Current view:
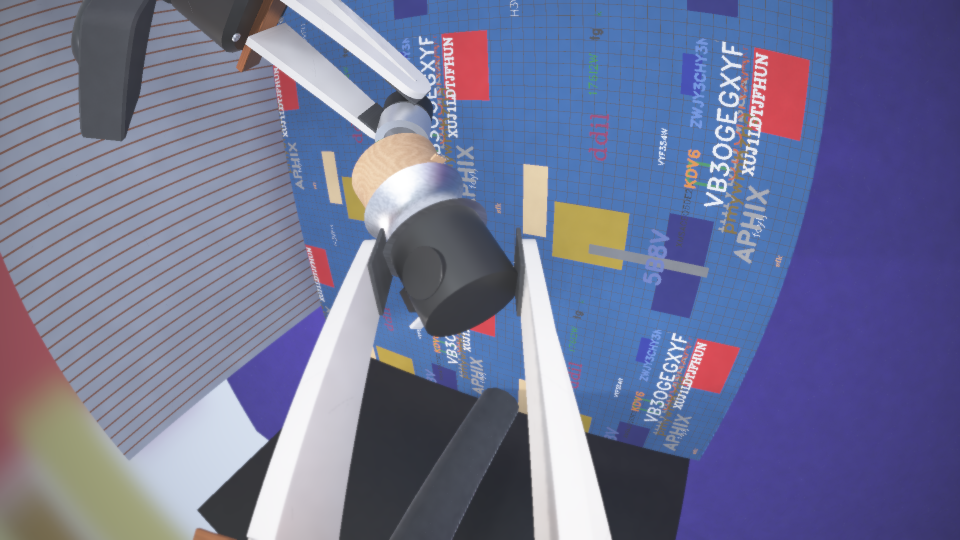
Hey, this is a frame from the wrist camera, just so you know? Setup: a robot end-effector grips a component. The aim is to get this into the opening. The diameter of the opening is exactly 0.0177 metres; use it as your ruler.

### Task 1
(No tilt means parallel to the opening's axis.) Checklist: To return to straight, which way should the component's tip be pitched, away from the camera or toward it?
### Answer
The tip should be pitched 10° toward the camera.

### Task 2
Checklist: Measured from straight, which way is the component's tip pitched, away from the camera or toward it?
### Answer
The tip is pitched 10° away from the camera.

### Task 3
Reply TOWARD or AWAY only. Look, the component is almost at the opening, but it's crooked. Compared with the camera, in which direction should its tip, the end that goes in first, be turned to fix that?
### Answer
TOWARD

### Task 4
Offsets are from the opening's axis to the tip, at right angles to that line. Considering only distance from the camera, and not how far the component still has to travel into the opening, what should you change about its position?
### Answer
Move it farther from the camera

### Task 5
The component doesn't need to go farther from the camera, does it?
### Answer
Yes, it does.

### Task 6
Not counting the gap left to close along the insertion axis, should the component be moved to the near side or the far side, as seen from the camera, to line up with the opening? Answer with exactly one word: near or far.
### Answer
far

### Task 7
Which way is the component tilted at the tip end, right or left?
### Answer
Left

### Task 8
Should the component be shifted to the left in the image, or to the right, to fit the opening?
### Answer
It should be shifted to the right.
